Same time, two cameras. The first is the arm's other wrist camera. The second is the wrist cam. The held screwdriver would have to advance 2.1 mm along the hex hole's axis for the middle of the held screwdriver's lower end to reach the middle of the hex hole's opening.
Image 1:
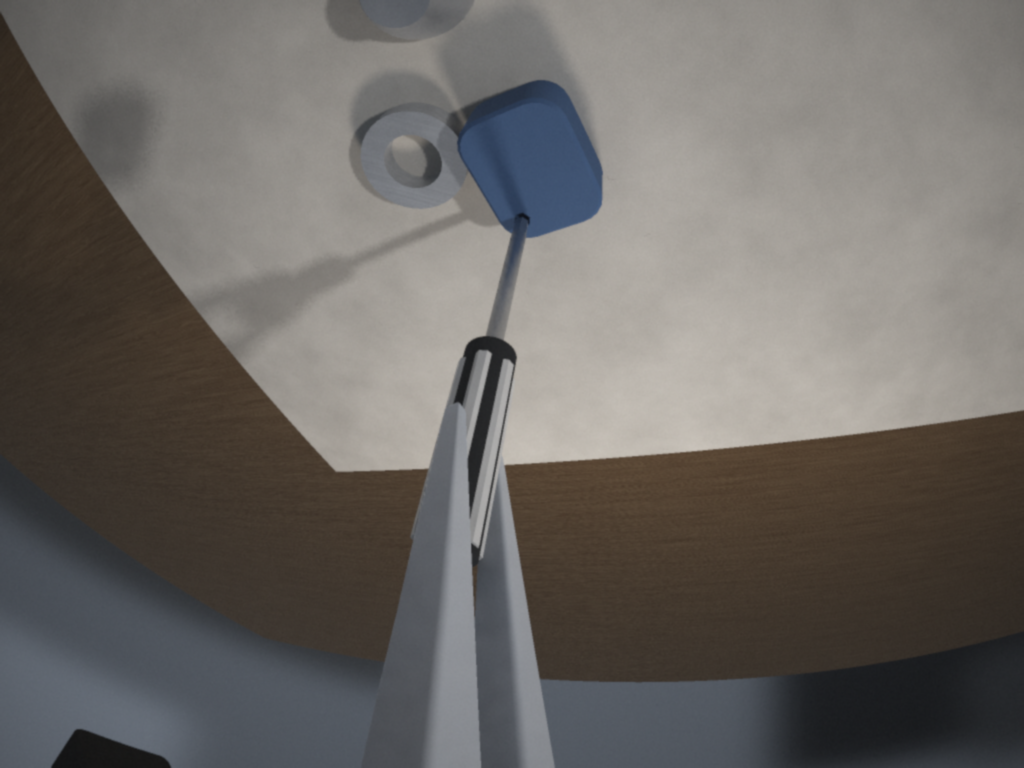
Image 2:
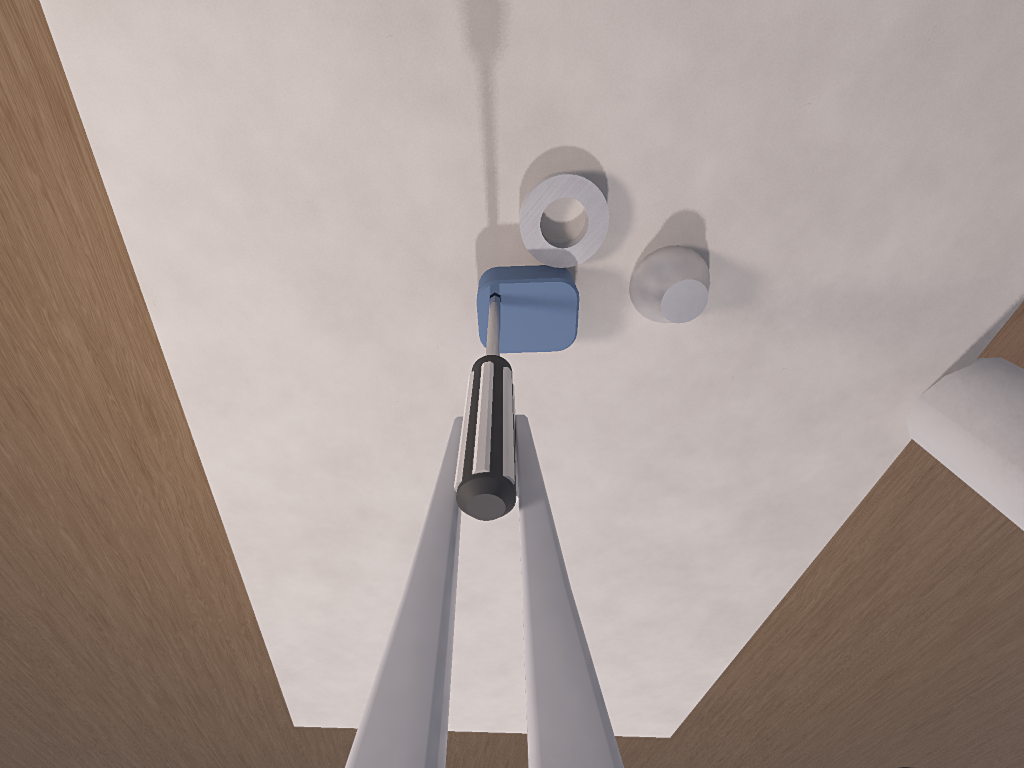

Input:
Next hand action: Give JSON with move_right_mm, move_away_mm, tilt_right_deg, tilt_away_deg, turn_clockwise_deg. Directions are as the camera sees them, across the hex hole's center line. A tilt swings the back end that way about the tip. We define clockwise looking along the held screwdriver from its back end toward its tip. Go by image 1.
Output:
{"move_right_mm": -0.2, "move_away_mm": 0.0, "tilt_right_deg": 0, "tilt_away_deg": 0, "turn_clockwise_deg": 0}
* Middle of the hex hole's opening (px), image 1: (521, 220)
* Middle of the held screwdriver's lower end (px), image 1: (521, 222)
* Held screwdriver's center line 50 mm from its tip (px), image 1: (504, 297)
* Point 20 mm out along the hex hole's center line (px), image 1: (515, 246)
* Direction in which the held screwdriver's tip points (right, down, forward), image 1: [0.15, -0.75, 0.65]
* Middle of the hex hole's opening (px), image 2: (495, 298)
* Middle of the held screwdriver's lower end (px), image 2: (495, 300)
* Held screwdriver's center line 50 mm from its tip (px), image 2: (493, 340)
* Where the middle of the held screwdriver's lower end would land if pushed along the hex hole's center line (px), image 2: (495, 298)
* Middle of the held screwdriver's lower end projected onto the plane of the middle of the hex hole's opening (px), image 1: (522, 220)
